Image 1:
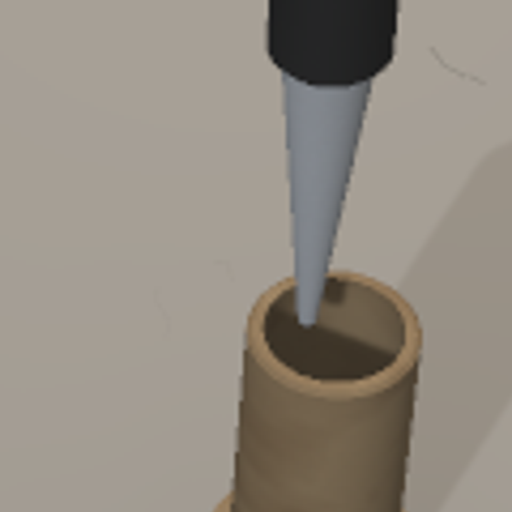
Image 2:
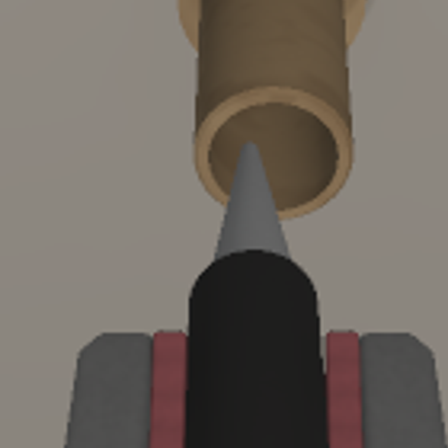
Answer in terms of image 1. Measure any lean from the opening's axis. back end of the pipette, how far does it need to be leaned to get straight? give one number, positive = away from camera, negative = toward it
-8°

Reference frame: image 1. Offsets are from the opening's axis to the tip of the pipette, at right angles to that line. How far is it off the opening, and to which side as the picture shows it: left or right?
2.1 mm to the left

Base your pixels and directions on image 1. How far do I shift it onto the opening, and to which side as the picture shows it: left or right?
2.1 mm to the right

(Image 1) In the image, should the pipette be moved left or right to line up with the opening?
Right
